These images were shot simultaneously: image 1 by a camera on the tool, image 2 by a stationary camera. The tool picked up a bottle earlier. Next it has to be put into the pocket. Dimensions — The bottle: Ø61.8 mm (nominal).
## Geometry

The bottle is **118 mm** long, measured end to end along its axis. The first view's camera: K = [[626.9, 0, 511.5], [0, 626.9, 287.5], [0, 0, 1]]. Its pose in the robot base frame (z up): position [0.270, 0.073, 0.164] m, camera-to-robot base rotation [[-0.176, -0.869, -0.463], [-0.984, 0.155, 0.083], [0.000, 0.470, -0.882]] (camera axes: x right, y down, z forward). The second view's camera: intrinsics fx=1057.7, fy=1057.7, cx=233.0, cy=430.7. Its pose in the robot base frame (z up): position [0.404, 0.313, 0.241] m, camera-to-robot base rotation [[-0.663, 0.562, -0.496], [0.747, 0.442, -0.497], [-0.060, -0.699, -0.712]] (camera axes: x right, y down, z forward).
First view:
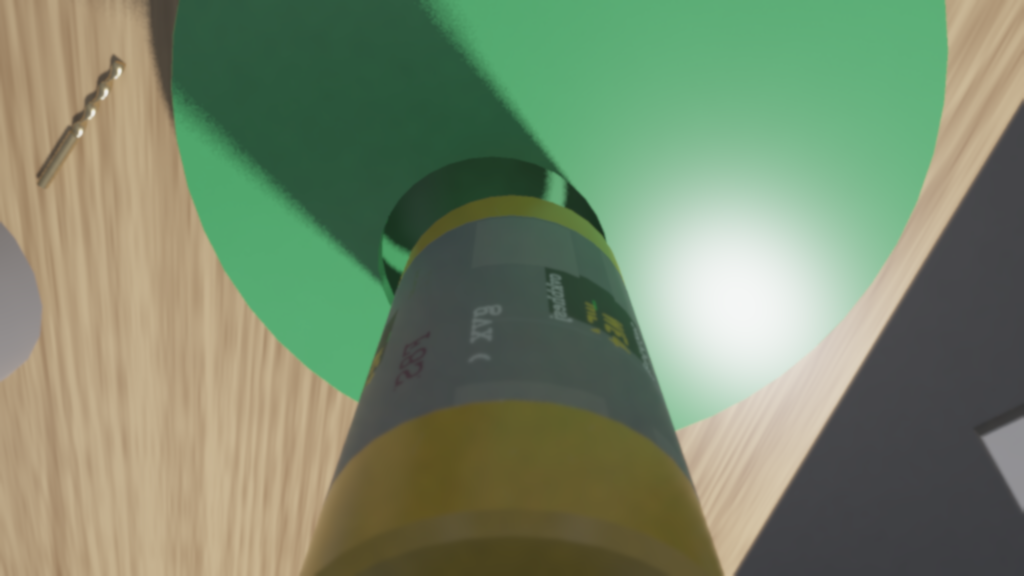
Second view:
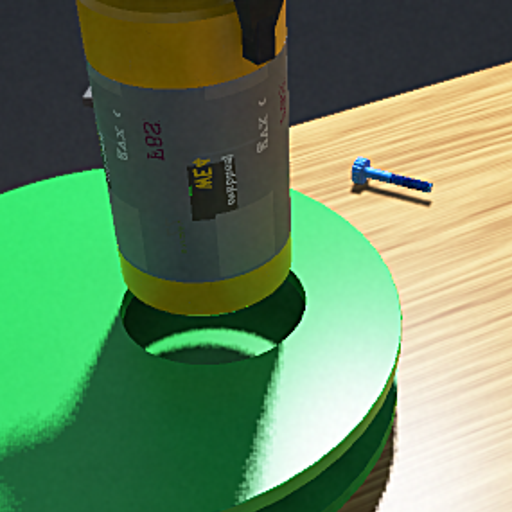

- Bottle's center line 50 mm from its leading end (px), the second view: (195, 142)
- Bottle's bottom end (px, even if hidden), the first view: (511, 297)
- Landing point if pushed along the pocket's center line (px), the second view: (209, 292)

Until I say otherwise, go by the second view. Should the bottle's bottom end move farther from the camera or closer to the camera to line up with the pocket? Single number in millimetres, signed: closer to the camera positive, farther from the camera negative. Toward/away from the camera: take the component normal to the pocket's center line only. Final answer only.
+5.9

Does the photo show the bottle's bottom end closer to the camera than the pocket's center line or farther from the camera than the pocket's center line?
Farther
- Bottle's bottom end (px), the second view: (206, 265)
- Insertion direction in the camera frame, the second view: [0.06, 0.70, 0.71]
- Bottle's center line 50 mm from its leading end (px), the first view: (511, 412)

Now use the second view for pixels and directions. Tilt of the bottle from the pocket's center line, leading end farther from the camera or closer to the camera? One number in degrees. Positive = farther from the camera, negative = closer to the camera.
0
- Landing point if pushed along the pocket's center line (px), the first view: (511, 277)
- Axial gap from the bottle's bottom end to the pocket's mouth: 12.6 mm
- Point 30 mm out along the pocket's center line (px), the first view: (490, 321)
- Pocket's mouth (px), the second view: (213, 302)
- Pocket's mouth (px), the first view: (493, 269)

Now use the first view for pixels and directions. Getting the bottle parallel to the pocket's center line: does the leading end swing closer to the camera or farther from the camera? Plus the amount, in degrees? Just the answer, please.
0°
